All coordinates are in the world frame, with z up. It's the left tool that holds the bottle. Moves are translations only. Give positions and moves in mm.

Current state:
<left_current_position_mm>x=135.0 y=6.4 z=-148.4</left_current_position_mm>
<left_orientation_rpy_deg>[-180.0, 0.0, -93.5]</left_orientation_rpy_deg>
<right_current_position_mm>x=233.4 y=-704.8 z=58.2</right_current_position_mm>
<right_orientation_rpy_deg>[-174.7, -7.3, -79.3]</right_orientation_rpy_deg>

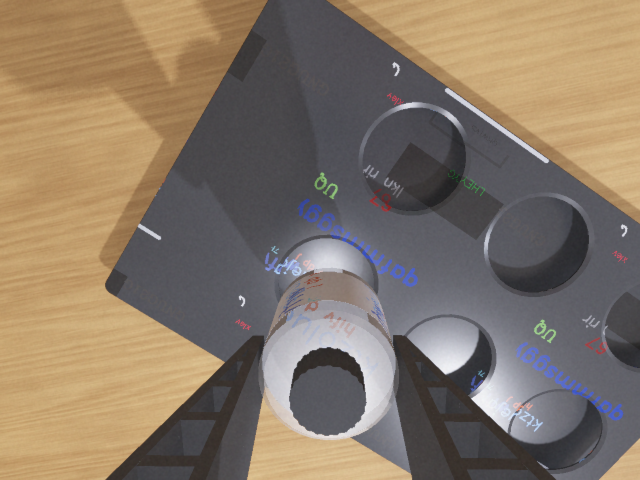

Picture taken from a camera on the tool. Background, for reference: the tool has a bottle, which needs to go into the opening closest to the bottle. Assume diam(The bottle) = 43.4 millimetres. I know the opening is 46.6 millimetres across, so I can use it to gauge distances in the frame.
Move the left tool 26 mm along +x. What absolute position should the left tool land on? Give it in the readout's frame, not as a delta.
x=161.0 y=6.4 z=-148.4
